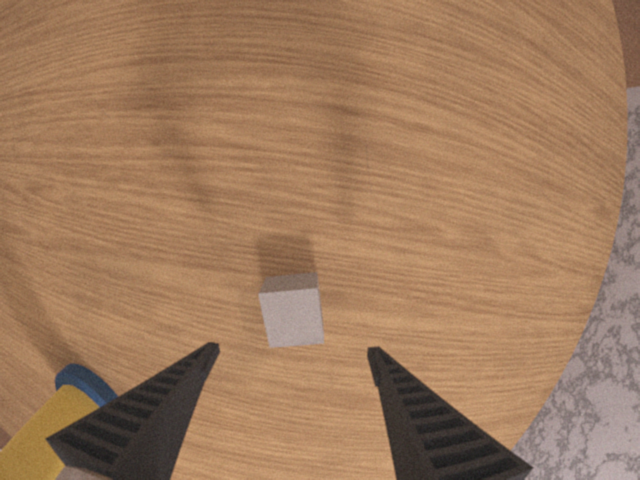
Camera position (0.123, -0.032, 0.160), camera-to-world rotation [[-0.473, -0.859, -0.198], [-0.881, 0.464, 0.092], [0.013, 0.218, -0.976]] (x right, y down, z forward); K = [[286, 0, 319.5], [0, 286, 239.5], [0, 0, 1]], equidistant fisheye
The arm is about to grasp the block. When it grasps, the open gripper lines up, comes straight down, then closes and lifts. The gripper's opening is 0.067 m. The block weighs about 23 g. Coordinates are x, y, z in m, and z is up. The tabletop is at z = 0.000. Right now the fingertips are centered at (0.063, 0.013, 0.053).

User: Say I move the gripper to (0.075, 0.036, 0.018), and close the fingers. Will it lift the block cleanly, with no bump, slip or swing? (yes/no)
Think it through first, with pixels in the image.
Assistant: Open fingertips: (197, 311) and (311, 316)
Their height above the table: 0.018 m
Way in: a finger hits the block at (314, 318).
Answer: no
